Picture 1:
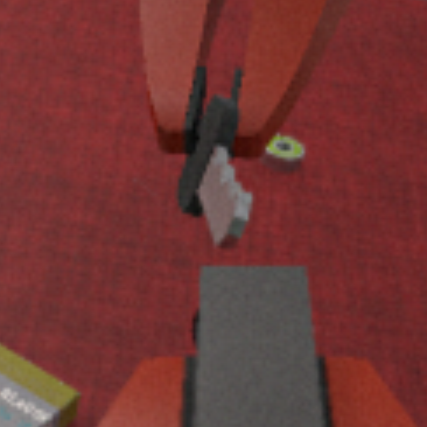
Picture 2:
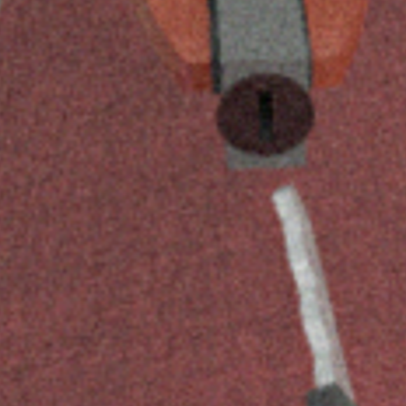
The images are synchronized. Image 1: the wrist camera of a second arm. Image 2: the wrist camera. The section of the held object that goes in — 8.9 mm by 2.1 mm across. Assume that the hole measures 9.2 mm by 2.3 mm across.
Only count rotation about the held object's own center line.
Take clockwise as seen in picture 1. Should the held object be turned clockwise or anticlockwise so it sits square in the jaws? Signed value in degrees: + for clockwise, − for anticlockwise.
-19
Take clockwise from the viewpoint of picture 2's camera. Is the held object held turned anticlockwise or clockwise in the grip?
anticlockwise
